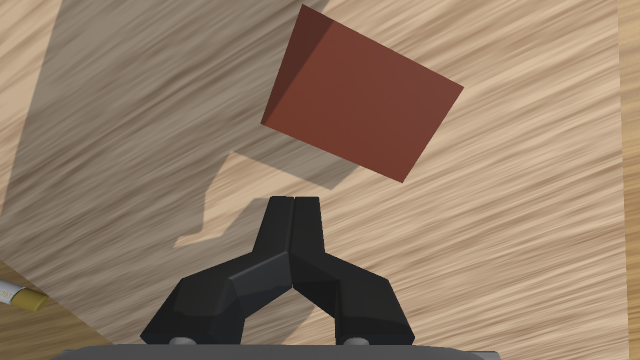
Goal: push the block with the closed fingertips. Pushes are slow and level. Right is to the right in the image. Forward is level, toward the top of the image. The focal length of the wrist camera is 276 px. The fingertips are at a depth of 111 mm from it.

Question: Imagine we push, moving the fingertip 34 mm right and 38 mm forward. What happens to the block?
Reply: It slides, and turns counterclockwise by about 40° (seen from above).
